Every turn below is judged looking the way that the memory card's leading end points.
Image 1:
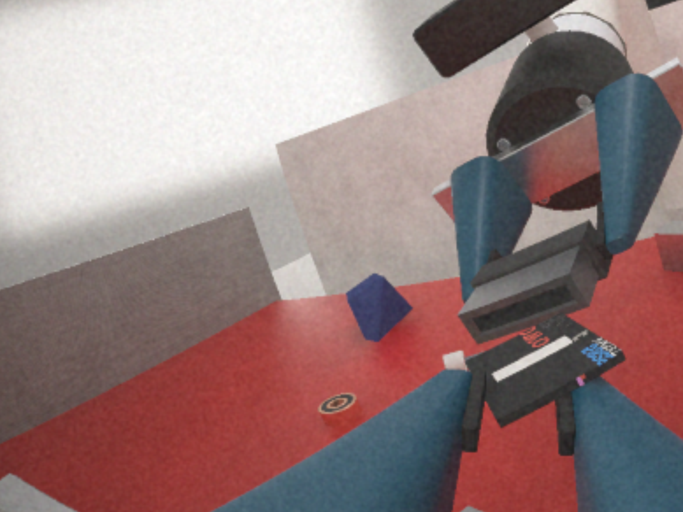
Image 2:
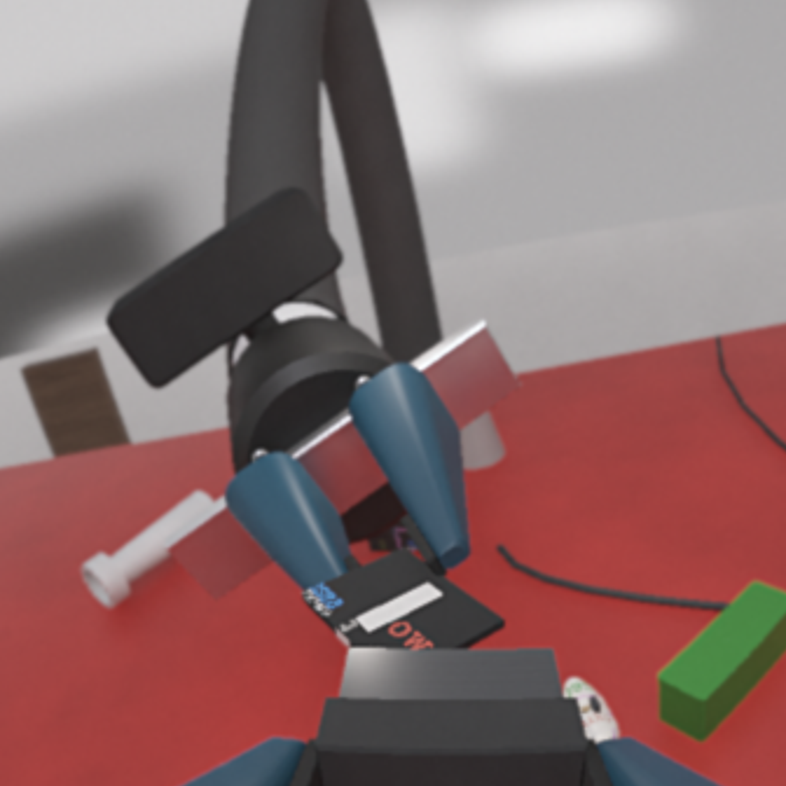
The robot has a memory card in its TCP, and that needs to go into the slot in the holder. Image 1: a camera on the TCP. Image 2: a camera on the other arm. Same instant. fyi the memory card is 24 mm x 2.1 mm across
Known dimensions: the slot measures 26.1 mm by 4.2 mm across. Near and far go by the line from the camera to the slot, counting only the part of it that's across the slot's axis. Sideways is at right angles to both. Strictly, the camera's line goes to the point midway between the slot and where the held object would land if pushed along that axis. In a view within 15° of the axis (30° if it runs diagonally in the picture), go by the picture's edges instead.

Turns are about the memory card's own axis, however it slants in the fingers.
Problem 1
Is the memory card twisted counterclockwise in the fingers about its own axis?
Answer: yes
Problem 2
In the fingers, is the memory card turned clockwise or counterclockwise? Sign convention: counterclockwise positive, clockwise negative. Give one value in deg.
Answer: 26.5
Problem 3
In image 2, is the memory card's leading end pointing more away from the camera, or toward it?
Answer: toward
